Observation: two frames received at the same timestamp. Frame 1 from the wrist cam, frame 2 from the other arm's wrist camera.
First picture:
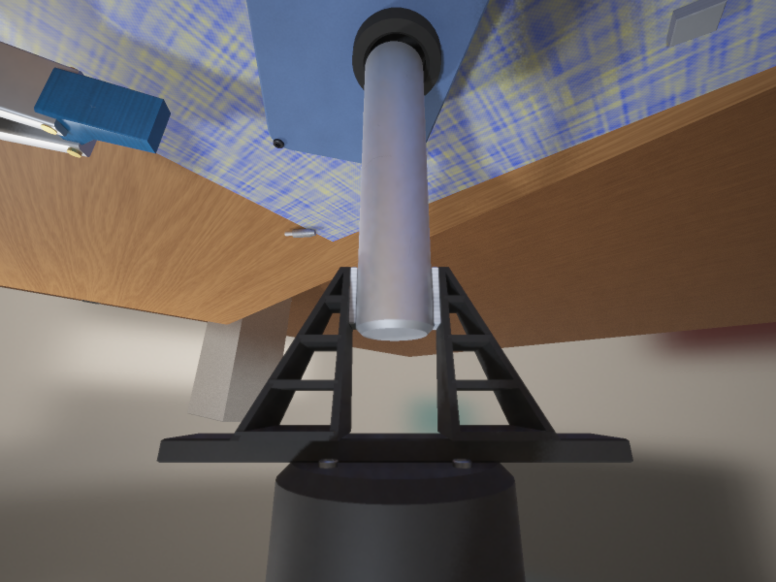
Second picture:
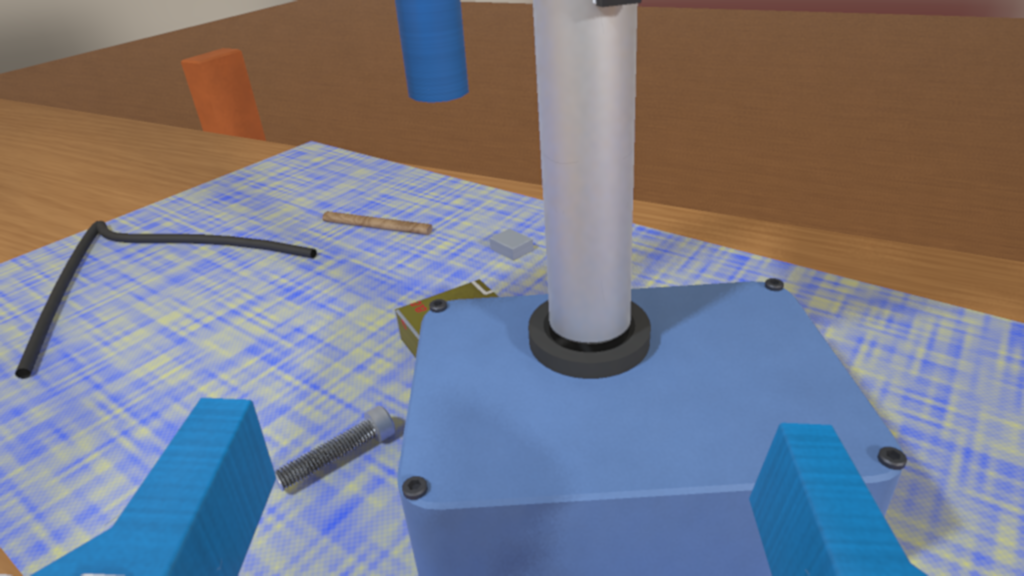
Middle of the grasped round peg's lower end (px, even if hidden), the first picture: [393, 67]
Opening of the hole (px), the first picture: [396, 67]
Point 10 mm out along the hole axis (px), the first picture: [395, 84]
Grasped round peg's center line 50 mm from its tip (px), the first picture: [394, 162]
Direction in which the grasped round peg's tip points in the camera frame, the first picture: [0.00, -0.95, 0.32]
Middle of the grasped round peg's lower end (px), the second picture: [589, 324]
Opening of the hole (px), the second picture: [588, 323]
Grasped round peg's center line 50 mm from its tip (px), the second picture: [587, 173]
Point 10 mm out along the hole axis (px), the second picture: [589, 297]
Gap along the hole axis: 1 mm
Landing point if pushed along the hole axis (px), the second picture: [589, 325]
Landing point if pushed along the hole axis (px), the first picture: [394, 66]

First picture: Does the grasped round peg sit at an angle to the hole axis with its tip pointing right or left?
Left

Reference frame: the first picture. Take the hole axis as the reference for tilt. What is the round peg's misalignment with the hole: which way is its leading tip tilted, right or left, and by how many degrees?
Left, 2 degrees

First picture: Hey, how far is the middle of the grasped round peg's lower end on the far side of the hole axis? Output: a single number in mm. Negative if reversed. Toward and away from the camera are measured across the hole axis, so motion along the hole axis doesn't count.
0

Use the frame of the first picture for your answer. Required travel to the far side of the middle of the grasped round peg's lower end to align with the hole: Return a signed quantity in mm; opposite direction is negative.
0

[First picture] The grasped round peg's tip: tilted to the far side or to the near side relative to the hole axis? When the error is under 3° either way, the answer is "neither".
neither

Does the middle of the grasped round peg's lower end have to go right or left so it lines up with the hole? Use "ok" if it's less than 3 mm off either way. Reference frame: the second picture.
ok
